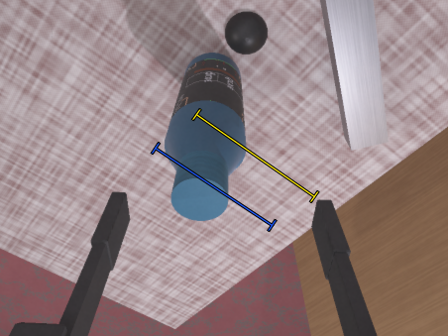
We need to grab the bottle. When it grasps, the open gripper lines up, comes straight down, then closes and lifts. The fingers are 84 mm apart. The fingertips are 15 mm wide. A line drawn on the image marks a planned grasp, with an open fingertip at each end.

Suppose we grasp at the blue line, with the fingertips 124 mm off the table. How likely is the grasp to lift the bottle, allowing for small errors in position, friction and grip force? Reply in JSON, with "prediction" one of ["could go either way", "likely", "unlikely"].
{"prediction": "likely"}
